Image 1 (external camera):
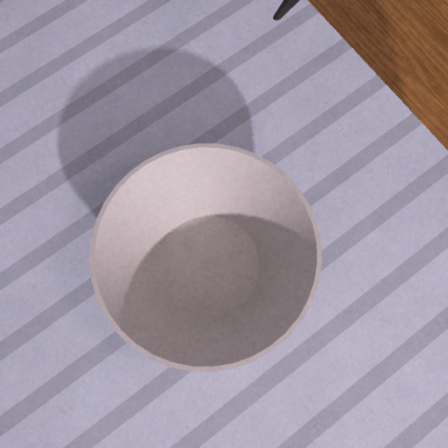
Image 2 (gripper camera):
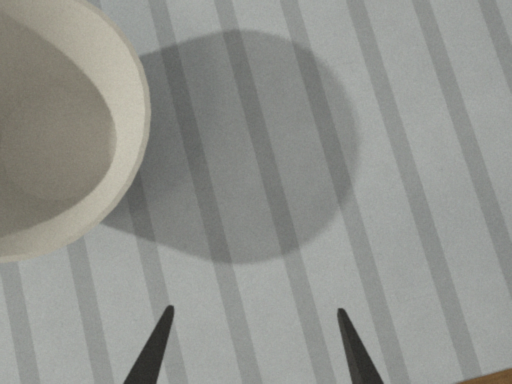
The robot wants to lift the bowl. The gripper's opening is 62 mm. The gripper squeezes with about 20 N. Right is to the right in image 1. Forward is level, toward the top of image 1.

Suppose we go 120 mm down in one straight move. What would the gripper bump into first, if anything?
Nothing
